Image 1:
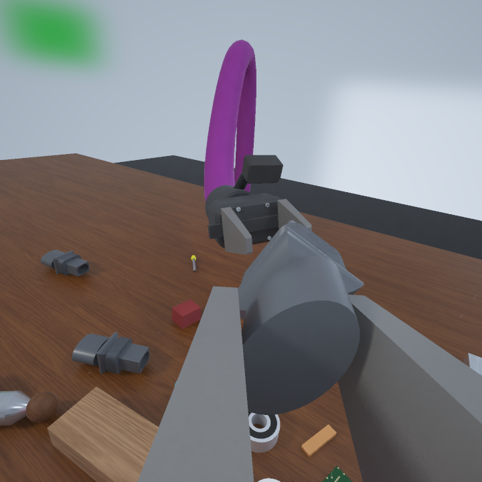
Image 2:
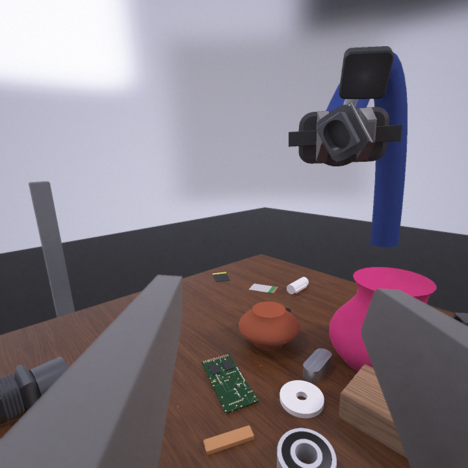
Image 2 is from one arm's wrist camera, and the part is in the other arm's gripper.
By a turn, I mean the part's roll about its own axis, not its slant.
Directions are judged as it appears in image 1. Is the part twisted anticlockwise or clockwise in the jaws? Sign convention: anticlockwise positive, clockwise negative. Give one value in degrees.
-30
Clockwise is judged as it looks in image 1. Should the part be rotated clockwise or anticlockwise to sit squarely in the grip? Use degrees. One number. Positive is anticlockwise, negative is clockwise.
30
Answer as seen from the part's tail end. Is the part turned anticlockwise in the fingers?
no
